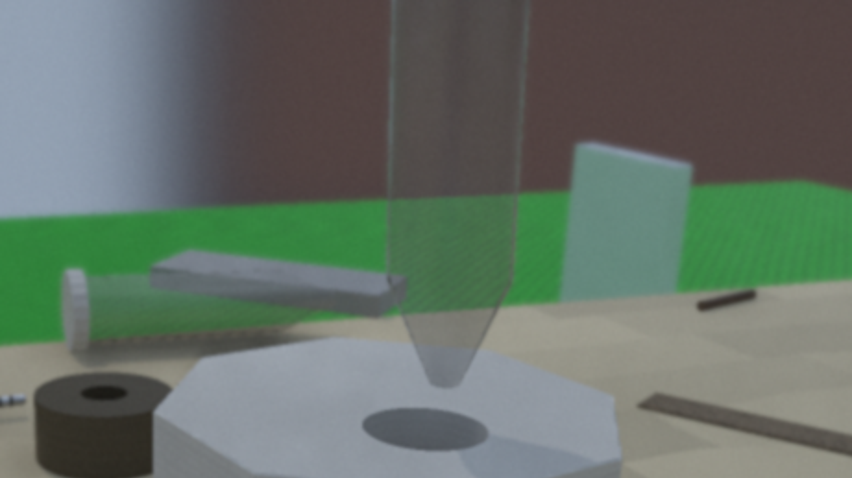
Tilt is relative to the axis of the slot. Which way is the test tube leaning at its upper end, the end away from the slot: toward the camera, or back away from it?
Toward the camera
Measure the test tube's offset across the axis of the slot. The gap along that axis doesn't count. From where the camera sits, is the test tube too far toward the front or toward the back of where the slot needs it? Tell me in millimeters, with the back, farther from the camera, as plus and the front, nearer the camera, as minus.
+4 mm
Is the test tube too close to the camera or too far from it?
Too far
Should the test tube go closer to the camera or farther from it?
Closer
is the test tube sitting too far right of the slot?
yes
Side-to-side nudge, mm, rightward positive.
-3 mm
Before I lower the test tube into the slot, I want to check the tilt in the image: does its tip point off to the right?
Yes
